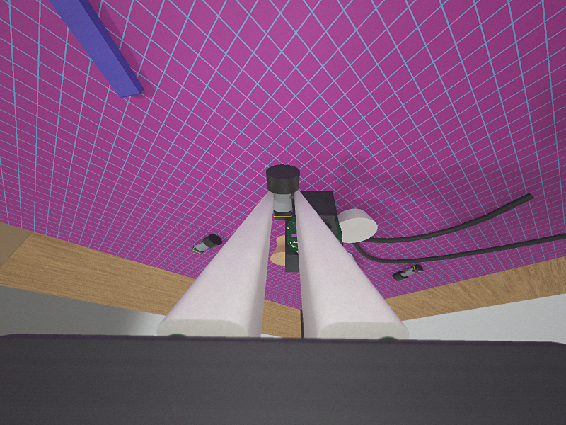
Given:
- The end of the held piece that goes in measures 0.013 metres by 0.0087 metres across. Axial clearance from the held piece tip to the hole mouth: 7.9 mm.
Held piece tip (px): [282, 216]
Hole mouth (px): [322, 223]
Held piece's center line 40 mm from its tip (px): [282, 175]
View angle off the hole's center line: 38°
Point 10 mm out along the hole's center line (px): [324, 215]
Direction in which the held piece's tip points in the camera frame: [-0.01, 0.61, 0.79]
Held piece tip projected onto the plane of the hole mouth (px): [282, 222]
